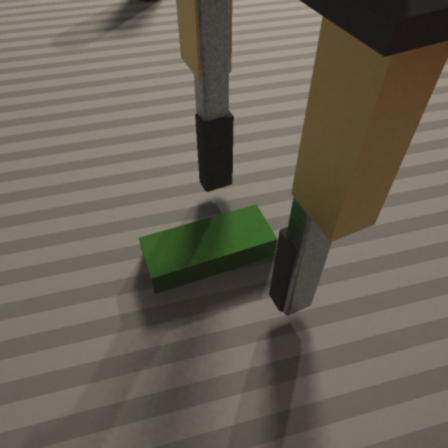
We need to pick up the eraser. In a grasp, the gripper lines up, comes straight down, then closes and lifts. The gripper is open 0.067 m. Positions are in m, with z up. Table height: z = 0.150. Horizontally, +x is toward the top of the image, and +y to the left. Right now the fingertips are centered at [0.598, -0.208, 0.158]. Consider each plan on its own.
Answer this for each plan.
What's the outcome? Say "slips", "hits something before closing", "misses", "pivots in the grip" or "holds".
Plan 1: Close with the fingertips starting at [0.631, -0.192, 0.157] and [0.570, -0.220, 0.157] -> holds
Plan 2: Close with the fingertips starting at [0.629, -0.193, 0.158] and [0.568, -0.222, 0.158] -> holds
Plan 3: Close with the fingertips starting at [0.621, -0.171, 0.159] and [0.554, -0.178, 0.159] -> holds
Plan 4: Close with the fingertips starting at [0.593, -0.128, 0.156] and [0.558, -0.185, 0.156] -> slips
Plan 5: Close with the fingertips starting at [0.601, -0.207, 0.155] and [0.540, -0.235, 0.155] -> hits something before closing
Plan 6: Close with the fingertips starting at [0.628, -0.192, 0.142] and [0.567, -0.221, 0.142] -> hits something before closing
